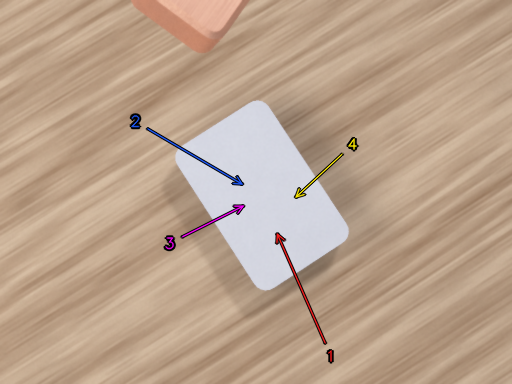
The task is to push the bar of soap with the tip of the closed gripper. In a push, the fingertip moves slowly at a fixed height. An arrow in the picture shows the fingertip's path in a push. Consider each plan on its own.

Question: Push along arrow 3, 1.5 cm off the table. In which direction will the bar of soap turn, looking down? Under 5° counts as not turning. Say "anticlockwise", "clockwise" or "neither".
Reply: neither

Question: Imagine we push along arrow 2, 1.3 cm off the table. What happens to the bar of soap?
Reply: It slides along with almost no turn.
